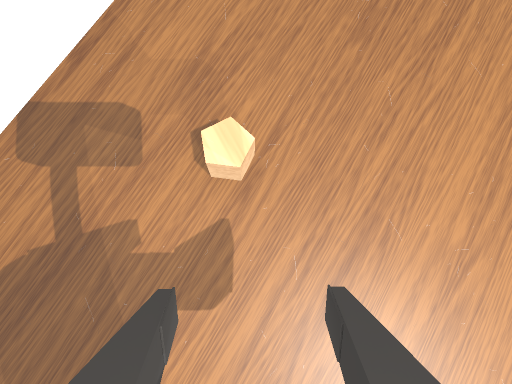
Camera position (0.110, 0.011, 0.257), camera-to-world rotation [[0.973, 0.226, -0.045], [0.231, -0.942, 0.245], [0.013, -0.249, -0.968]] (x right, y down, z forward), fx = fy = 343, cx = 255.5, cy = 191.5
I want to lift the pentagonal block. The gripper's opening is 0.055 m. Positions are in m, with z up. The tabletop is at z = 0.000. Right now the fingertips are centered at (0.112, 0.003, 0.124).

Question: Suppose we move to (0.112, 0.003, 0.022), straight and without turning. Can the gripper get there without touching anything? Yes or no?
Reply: Yes

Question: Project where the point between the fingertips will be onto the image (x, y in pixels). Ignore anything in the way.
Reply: (251, 293)

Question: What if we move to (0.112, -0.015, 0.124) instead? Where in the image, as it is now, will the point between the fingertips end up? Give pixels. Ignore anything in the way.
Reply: (239, 356)

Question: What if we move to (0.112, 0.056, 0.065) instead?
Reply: (272, 203)

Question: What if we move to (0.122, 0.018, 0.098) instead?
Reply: (280, 270)

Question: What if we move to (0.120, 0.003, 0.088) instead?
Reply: (267, 302)

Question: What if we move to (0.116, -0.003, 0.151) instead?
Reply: (261, 333)

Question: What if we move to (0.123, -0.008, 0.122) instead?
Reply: (273, 343)

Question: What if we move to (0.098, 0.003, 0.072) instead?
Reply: (224, 290)

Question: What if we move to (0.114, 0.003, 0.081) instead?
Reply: (256, 298)
